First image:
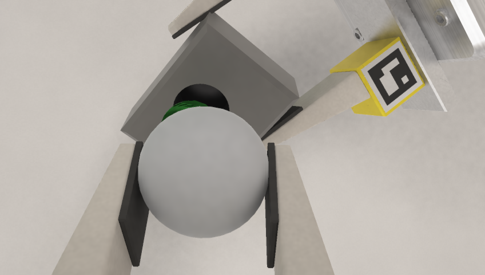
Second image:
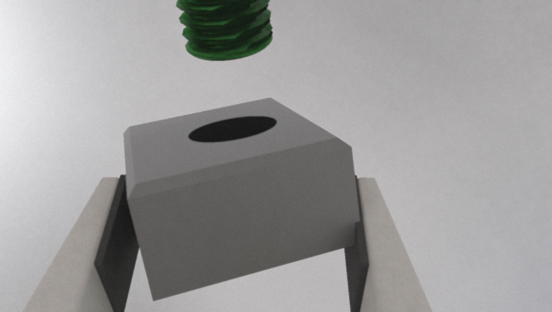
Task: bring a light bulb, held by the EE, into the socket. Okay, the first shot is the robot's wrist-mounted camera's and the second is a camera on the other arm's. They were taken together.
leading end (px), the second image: (229, 44)
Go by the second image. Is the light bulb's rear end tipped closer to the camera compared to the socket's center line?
yes
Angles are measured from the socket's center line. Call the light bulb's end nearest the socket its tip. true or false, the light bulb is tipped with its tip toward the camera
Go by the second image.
false
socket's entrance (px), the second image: (232, 128)
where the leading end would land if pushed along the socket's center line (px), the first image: (195, 106)
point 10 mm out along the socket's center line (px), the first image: (197, 127)
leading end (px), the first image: (189, 128)
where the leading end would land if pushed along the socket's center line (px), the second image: (244, 125)
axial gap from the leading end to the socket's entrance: 13.2 mm
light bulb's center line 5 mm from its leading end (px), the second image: (225, 12)
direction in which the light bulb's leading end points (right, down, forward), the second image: [0.10, 0.83, 0.55]
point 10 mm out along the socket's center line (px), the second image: (221, 67)
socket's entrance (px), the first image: (201, 110)
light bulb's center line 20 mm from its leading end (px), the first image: (199, 156)
